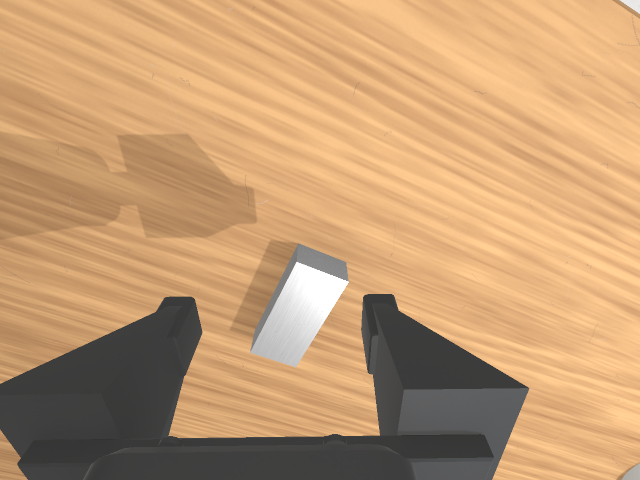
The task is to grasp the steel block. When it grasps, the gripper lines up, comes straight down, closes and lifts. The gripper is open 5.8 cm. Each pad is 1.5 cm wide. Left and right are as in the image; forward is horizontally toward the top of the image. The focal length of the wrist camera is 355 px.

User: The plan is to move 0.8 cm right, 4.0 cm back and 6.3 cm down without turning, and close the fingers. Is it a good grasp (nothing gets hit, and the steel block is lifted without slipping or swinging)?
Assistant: Yes.

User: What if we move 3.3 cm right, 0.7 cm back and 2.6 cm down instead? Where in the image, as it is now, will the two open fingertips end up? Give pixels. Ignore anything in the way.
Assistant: [295, 286] and [429, 284]

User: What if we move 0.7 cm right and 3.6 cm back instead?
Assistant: [232, 383] and [375, 381]

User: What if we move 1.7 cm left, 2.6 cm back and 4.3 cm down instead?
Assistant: [198, 298] and [314, 296]

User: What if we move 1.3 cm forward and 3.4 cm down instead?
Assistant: [217, 236] and [354, 235]

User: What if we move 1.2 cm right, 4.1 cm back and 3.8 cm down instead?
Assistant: [259, 327] and [373, 326]

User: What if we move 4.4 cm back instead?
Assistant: [216, 396] and [355, 394]

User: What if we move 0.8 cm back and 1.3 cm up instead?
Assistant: [192, 358] and [364, 355]

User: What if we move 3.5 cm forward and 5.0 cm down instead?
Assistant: [219, 175] and [353, 173]
